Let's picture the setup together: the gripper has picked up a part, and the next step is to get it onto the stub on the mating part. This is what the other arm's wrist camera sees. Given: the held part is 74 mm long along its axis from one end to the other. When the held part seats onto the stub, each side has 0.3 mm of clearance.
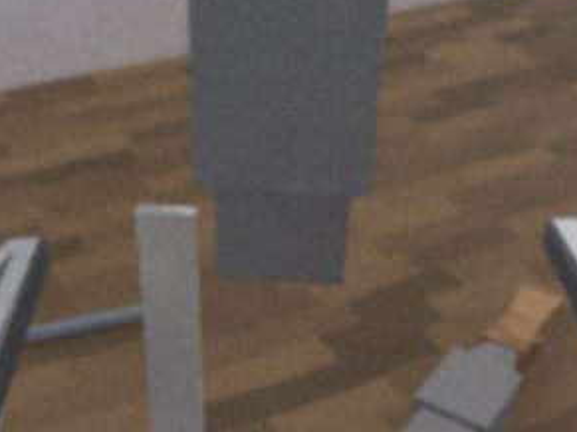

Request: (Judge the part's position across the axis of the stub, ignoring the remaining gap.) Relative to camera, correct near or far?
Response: Far

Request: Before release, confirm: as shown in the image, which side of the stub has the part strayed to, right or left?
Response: Right

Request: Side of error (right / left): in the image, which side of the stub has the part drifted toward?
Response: Right
